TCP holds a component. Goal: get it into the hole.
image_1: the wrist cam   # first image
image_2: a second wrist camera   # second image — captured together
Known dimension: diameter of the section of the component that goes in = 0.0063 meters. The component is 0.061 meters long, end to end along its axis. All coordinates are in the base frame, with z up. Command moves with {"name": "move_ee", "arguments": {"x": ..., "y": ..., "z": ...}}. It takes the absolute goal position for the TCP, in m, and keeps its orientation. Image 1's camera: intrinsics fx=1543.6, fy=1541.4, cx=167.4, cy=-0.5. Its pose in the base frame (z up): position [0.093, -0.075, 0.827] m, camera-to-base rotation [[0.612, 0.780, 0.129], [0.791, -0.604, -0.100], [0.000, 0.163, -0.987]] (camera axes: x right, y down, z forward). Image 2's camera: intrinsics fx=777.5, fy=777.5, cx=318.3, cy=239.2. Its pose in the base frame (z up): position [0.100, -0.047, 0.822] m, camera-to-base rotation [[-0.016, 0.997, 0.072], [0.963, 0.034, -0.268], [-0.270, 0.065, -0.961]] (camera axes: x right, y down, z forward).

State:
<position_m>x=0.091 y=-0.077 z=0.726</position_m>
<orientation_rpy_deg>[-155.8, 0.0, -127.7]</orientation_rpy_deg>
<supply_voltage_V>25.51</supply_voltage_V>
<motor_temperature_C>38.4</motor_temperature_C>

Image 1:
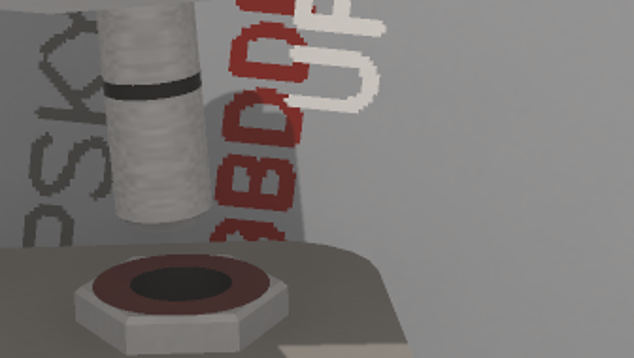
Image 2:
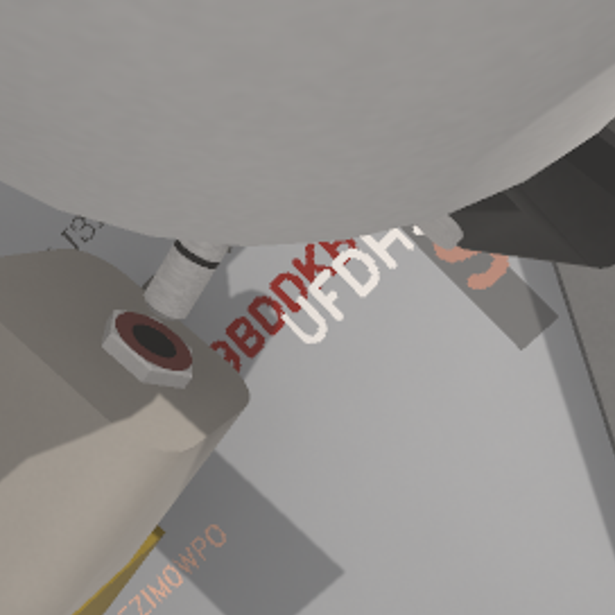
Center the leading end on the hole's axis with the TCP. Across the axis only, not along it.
{"name": "move_ee", "arguments": {"x": 0.092, "y": -0.076, "z": 0.724}}
